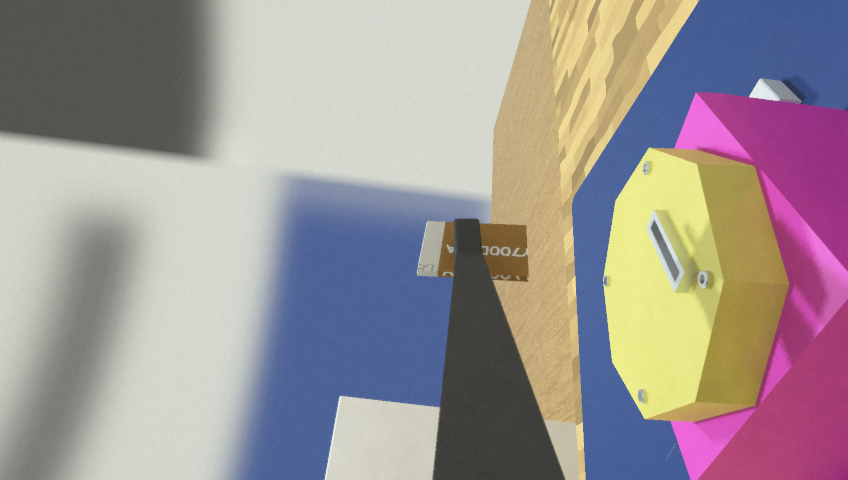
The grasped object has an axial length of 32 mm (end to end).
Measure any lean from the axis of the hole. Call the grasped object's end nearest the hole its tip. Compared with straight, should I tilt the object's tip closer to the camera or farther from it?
Farther from the camera.

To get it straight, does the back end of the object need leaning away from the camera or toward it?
Toward the camera

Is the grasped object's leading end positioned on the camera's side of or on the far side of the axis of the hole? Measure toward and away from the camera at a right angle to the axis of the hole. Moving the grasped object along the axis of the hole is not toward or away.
camera's side

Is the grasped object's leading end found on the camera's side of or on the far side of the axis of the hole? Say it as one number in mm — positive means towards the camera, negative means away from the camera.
10
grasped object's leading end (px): [527, 251]
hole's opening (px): [663, 248]
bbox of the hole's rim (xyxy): [650, 218, 679, 282]
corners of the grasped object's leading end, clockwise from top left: [526, 225], [528, 276], [528, 281], [525, 230]
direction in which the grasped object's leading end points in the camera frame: [0.99, 0.05, -0.13]
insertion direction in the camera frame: [1.00, 0.05, -0.04]
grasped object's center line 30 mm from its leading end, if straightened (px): [428, 247]
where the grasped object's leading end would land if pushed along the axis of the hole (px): [677, 259]
